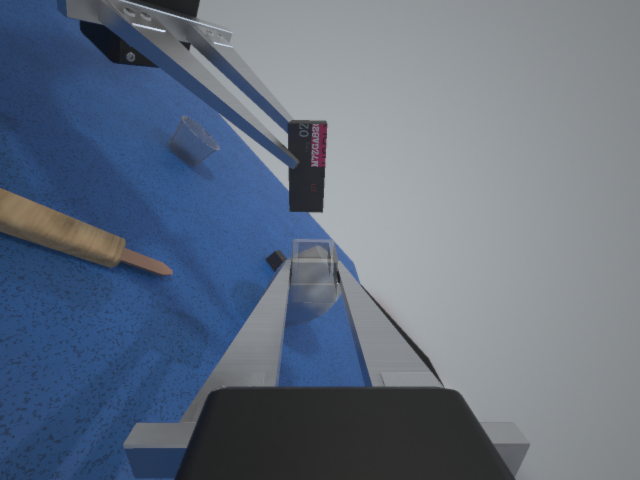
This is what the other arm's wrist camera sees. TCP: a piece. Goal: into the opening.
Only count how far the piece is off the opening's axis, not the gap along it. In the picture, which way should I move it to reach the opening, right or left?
right
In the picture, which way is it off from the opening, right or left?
left
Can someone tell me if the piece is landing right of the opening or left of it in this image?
It's landing left of it.
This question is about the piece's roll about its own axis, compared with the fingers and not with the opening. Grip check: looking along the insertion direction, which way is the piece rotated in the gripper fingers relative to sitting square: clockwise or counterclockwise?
Counterclockwise
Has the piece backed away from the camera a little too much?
Yes
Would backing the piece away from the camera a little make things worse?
Yes
